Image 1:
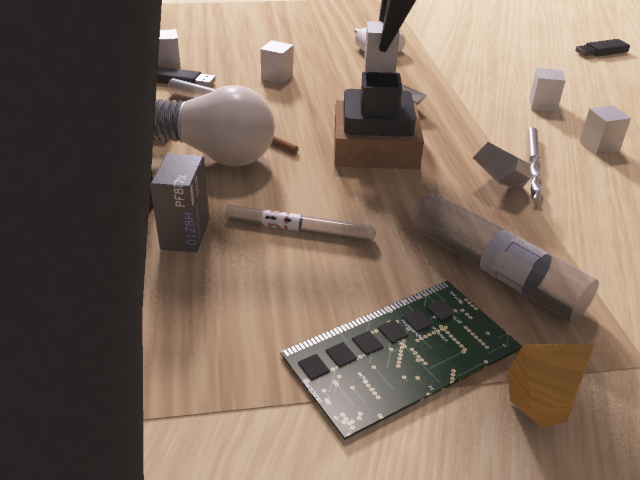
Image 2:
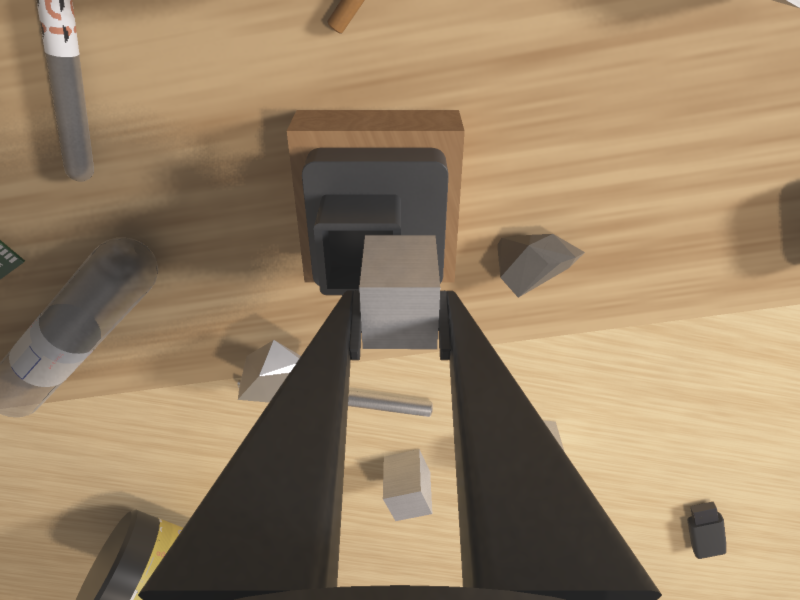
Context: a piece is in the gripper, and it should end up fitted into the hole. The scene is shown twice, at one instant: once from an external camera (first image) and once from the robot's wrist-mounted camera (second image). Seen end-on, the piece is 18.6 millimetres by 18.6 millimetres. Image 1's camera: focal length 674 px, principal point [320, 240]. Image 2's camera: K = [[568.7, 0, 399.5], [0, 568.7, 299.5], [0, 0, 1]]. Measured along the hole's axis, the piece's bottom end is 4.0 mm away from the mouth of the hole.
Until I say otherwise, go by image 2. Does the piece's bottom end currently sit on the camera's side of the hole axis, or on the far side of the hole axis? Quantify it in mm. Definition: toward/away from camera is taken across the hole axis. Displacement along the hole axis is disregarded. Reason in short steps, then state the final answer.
Image 2: leading end at [400, 265], hole at [358, 260]
Image 1: leading end at [379, 66], hole at [381, 80]
Let g be the gap along the axis, d the offset away from image 2's camera, and s the offset to the right in image 2
s ≈ 11.6 mm
In image 2 it looks -0.1 mm out along the axis: 0.53 g + 0.85 d - 0.06 s = -0.1
In image 1 it looks 8.4 mm out along the axis: 0.91 g + 0.01 d + 0.41 s = 8.4
Solving: g = 4.0 mm, d = -1.8 mm
Answer: Camera's side, 1.8 mm
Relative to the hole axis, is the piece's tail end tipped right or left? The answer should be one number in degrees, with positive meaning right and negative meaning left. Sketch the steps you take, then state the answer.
Leading end at [400, 265]
20 mm back along its center line: [399, 308]
If it were straight, that would be at [400, 308]
The difference has a component of 0.4 px left
At about 4.06 px/mm, that's 0.4 / 4.06 = 0.1 mm
Its tail end leans asin(0.1 / 20) = 0° that way
Answer: 0
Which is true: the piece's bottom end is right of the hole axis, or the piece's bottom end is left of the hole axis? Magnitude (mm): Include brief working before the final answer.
Leading end at [400, 265], hole at [358, 260]
Gap along the axis ≈ 4.0 mm
Pushed straight in, it lands at [400, 257]
Its miss has a component of 41.2 px right
Scale that way ≈ 3.56 px/mm
Offset = 41.2 / 3.56 = 11.6 mm
Answer: Right, 11.6 mm
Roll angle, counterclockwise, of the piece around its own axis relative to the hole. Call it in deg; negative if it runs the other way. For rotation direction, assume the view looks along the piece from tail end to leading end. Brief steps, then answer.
Across its leading end, its midline runs from [366, 265] to [434, 265]
Matched to the hole, that would run from [366, 265] to [434, 265]
So it's rolled about 0°
Answer: 0
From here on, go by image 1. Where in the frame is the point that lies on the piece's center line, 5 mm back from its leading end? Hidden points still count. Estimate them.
[380, 58]
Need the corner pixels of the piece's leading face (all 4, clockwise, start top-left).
[364, 59], [393, 60], [395, 72], [365, 71]
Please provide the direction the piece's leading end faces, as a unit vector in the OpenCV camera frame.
[-0.03, 0.79, 0.61]
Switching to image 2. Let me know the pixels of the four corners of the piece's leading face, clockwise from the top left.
[365, 235], [435, 235], [433, 293], [367, 292]
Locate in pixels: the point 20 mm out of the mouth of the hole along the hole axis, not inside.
[354, 302]
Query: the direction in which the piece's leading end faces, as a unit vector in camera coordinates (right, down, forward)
[0.00, -0.58, 0.81]
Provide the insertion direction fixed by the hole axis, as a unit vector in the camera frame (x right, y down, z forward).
[0.00, -0.58, 0.81]
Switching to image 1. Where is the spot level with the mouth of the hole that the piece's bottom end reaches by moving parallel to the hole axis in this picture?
[379, 72]
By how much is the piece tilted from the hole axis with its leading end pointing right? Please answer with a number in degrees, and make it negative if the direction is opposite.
0
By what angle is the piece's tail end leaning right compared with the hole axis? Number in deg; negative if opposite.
0
